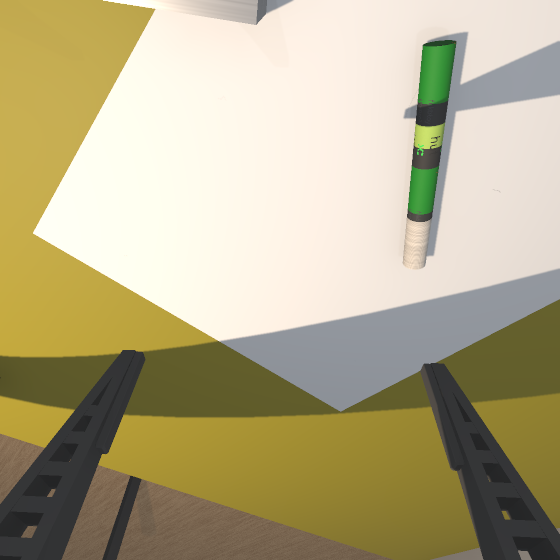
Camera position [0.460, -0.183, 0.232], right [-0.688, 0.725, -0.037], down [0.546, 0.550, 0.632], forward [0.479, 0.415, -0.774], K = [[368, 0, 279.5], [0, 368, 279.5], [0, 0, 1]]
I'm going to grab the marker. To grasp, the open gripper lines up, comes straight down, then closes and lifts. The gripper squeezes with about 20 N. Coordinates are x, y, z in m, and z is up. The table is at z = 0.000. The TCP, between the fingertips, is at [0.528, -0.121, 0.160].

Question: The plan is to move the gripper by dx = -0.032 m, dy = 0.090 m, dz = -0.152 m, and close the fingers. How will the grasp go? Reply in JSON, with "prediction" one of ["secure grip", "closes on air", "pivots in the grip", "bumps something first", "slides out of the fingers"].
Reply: {"prediction": "secure grip"}

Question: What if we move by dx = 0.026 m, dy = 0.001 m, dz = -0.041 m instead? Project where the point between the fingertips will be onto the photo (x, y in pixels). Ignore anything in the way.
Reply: [246, 311]

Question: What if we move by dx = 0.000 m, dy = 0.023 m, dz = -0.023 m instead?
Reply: [327, 340]

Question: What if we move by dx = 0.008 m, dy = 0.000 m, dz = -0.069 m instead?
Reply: [274, 250]

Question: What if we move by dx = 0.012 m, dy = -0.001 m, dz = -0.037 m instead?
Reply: [262, 299]

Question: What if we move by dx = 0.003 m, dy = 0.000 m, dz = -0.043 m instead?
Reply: [279, 279]

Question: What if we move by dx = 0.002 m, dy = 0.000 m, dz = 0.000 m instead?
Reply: [278, 362]

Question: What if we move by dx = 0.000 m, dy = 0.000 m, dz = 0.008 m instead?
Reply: [281, 382]

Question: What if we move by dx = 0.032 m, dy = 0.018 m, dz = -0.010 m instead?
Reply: [261, 396]
